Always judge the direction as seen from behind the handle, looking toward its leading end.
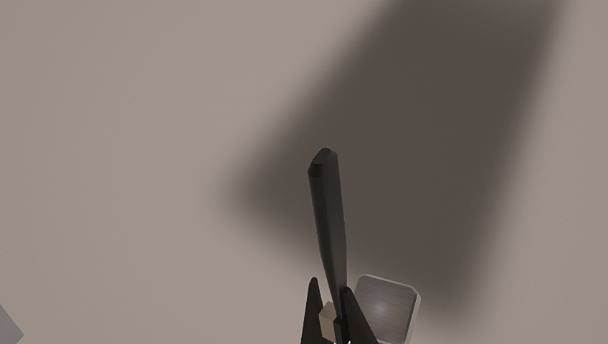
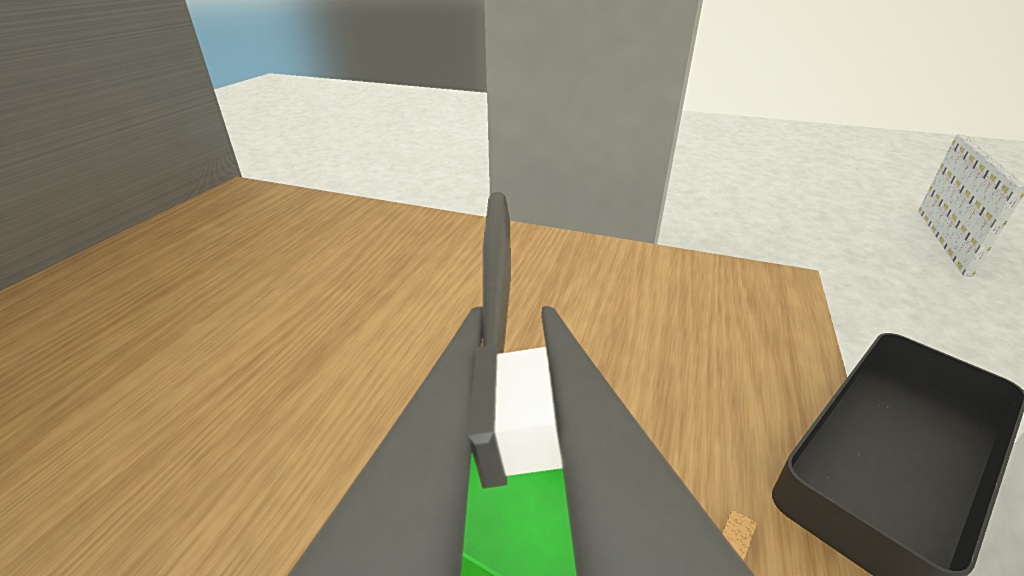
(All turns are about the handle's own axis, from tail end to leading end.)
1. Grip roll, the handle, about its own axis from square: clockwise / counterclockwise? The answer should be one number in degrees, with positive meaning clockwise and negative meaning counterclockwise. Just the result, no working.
-9.9
